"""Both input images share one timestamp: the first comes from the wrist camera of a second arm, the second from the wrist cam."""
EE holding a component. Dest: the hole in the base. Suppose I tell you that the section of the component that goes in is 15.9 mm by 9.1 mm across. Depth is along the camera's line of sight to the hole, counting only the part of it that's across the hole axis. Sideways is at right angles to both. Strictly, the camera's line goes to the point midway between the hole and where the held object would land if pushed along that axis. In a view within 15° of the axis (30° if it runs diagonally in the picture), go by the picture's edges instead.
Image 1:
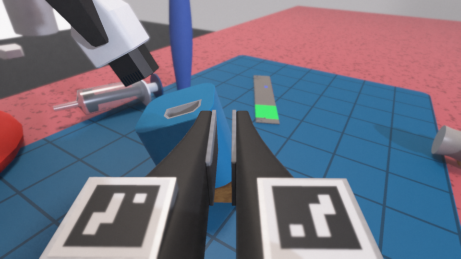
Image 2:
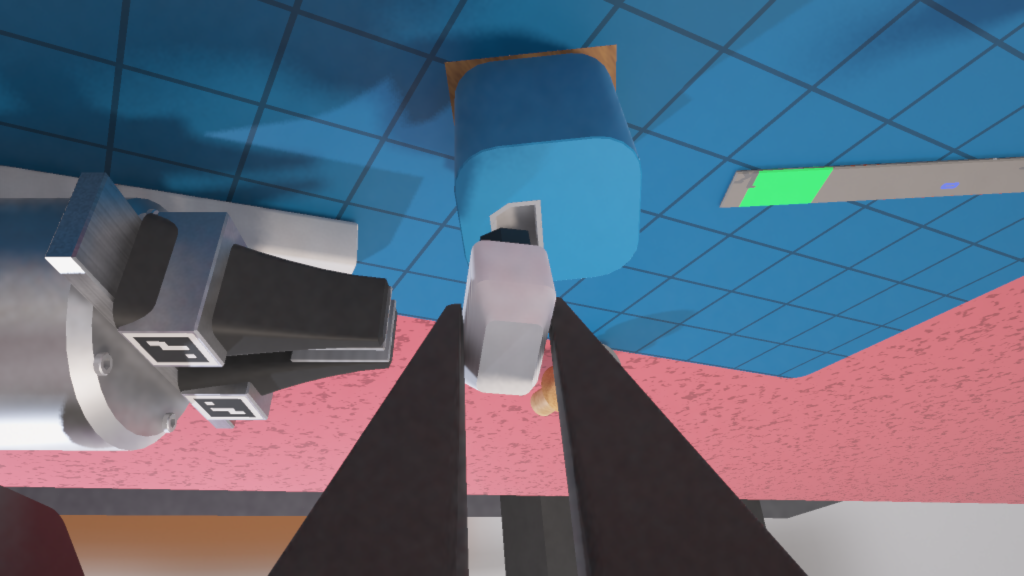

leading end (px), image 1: [140, 78]
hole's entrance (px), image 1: [182, 109]
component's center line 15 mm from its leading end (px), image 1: [117, 45]
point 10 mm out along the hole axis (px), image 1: [173, 90]
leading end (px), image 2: [499, 262]
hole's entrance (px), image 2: [517, 235]
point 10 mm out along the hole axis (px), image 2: [520, 262]
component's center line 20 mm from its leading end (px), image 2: [504, 319]
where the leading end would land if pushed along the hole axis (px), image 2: [495, 202]
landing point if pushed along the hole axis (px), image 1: [161, 119]
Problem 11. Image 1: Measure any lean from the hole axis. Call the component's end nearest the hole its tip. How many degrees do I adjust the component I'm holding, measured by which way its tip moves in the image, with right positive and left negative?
-8°
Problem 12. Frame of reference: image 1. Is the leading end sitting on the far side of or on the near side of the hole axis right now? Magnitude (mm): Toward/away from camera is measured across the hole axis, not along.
1 mm to the near side
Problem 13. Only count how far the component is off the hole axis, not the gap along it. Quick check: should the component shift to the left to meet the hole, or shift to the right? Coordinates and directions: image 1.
It should shift to the right.
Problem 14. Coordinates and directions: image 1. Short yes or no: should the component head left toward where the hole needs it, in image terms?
No
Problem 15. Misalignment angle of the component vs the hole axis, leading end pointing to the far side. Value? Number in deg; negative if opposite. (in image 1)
-5
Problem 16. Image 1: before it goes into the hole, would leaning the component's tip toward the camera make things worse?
yes
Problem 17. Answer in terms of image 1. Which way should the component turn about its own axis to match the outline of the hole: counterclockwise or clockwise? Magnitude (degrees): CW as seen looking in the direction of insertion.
14 deg counterclockwise
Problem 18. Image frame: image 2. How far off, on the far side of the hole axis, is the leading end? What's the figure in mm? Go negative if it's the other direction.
-10
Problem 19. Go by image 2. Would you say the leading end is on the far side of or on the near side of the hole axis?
near side
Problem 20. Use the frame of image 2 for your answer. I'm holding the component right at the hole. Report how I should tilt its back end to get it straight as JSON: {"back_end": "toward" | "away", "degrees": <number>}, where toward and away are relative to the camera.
{"back_end": "away", "degrees": 9}
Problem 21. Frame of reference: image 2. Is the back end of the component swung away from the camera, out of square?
No
